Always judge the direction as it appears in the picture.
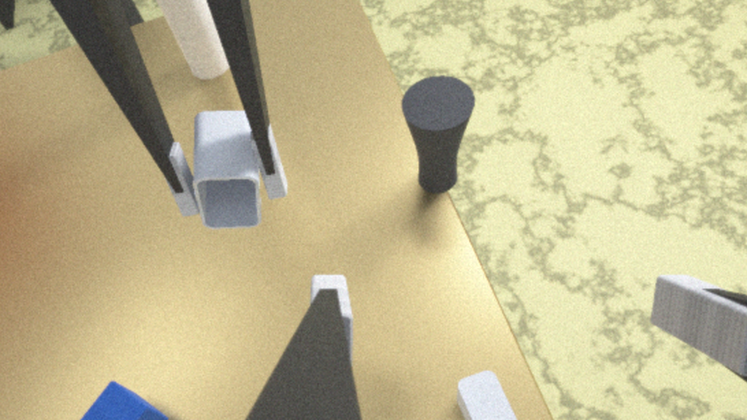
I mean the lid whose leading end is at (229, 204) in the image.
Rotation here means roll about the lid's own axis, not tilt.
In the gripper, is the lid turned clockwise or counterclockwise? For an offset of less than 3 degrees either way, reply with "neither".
Clockwise
